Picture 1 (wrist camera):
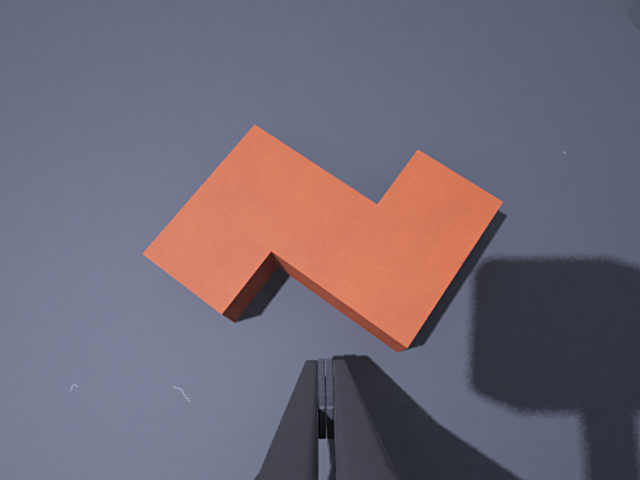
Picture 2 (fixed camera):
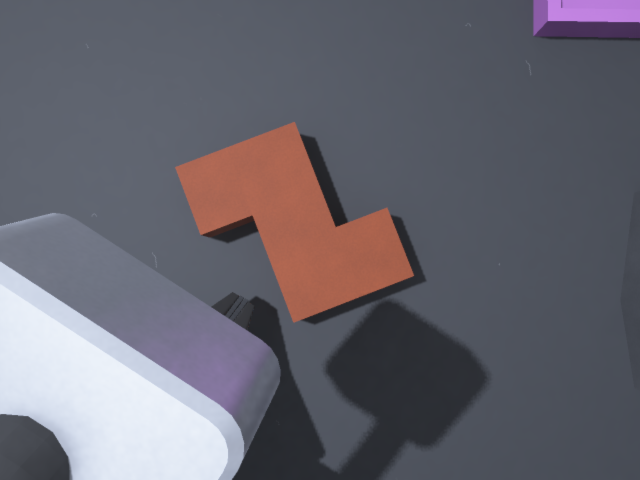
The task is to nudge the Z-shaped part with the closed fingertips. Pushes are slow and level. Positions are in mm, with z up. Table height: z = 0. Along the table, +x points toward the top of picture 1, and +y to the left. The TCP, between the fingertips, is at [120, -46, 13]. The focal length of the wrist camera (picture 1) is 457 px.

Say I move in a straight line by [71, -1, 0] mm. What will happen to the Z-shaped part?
It slides, and turns counterclockwise by about 45° (seen from above).
